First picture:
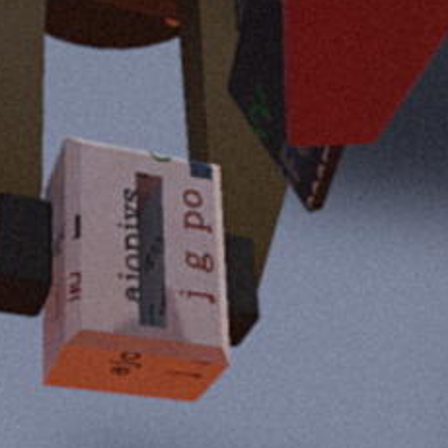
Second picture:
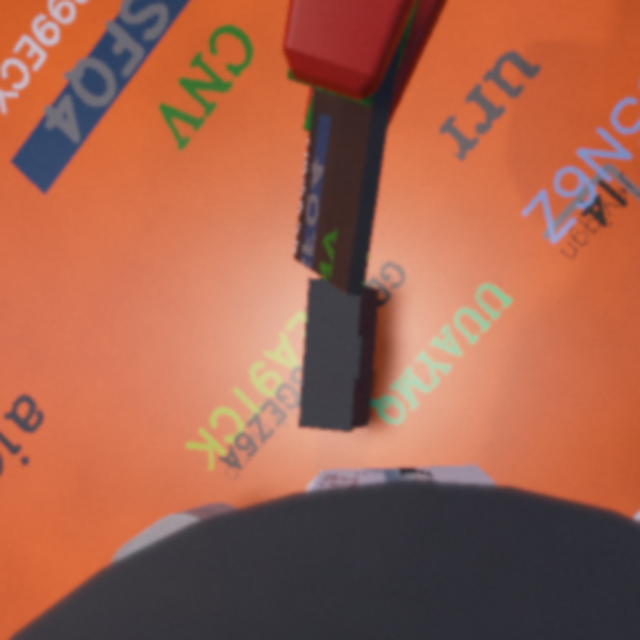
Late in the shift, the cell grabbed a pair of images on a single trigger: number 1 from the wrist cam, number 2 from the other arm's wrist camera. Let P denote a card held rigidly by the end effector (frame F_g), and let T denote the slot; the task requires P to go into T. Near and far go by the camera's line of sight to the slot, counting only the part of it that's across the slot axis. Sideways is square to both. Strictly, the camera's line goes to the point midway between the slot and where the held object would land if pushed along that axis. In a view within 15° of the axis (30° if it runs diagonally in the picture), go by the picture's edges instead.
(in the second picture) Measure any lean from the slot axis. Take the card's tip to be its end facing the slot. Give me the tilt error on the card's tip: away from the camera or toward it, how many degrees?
Away from the camera, 13°
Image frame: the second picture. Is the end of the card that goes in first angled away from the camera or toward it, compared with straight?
away
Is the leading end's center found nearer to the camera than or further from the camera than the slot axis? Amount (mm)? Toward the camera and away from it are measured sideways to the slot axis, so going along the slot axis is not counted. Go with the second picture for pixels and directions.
nearer, 2 mm
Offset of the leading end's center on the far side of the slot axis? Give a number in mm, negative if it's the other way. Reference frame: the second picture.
-2
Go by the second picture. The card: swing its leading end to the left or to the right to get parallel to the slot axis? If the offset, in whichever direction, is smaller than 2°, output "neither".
right
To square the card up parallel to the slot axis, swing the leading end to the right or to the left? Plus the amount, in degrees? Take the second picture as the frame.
right, 10°
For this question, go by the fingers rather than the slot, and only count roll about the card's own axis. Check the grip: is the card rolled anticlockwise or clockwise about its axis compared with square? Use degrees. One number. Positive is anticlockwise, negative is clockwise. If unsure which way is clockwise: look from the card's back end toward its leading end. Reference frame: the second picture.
+21
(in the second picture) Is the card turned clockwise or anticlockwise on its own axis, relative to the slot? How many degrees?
anticlockwise, 20°
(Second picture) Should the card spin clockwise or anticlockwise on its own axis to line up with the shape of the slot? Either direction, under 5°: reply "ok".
clockwise
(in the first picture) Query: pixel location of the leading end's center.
(272,148)
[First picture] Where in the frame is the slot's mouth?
(150,248)
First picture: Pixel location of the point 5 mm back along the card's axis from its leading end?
(281,117)
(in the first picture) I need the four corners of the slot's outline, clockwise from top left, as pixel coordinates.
(135,171), (162,176), (167,328), (139,325)
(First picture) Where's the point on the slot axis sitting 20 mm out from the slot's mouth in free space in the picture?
(197,171)
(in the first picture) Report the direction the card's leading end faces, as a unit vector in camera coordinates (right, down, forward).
[-0.14, 0.51, 0.85]
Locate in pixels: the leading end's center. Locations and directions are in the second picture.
(325,276)
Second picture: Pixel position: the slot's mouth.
(401,477)
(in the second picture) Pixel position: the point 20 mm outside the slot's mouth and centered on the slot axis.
(396,318)
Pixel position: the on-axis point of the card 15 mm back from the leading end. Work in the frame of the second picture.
(342,150)
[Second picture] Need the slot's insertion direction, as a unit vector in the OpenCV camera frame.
[0.03, 0.99, 0.11]
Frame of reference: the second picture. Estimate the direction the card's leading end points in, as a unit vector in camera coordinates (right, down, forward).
[-0.16, 0.94, 0.31]
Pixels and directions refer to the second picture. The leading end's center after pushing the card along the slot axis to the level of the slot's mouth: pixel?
(333,481)
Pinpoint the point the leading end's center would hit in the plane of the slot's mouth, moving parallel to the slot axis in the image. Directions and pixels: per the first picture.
(203,247)
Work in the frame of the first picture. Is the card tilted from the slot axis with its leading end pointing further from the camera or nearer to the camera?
nearer
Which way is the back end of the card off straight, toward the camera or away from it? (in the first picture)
Away from the camera, by 6°.
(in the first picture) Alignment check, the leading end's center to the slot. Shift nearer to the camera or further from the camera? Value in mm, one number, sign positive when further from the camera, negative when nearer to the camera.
-6
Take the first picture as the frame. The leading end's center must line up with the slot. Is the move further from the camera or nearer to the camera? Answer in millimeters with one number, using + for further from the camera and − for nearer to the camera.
-6
